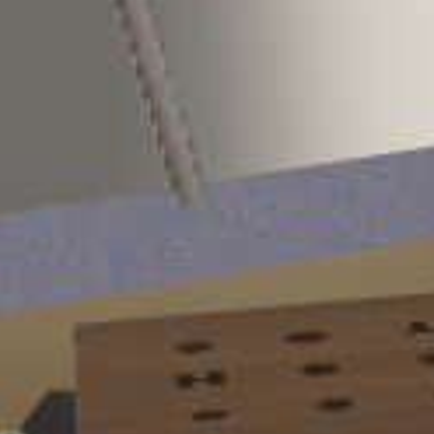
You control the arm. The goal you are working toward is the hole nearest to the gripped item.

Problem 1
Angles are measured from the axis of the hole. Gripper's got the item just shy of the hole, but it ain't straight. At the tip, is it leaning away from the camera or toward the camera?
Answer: Toward
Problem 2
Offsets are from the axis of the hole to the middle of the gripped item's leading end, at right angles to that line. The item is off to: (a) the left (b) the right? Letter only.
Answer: b
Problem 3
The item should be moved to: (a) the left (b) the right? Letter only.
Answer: a
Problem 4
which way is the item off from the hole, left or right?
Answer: right
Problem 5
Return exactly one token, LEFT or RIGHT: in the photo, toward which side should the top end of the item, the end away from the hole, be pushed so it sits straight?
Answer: RIGHT
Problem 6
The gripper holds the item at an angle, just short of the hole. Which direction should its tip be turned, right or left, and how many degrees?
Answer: Left, 12.0 degrees
